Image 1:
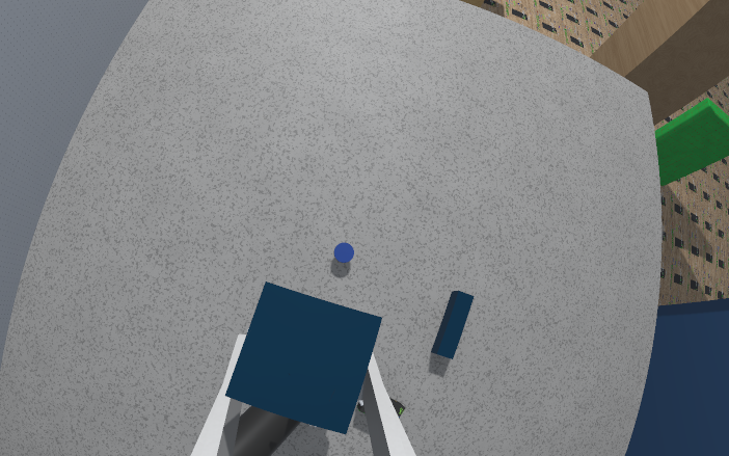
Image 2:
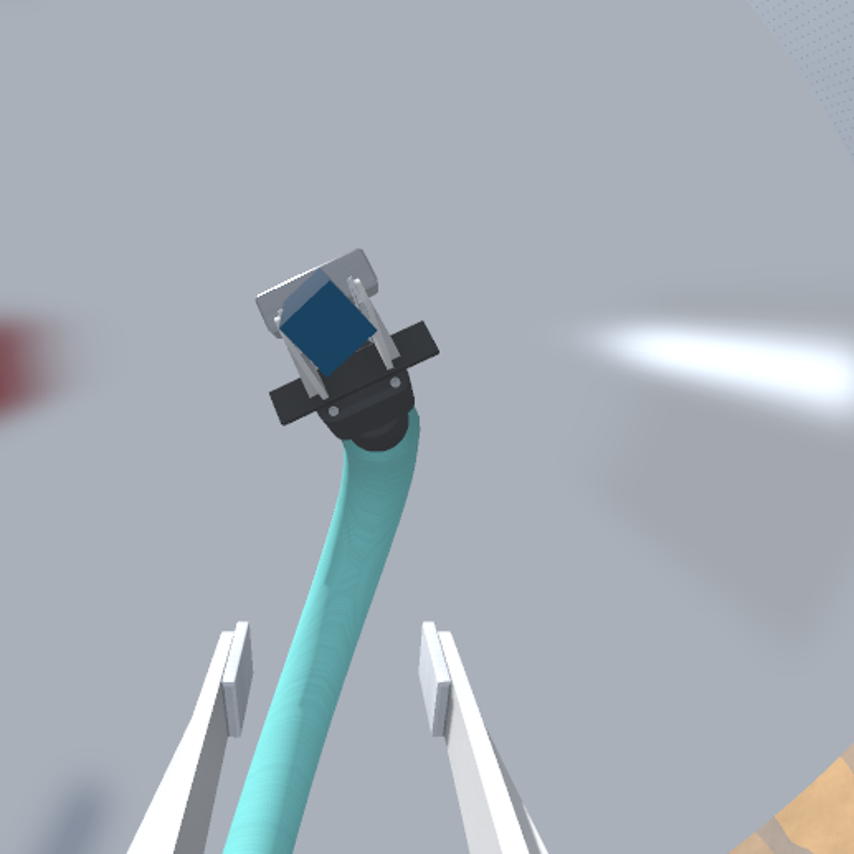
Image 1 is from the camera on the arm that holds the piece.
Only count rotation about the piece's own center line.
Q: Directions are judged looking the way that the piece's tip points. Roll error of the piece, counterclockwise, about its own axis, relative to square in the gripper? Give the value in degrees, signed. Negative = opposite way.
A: -18
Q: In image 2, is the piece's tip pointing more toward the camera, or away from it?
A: toward
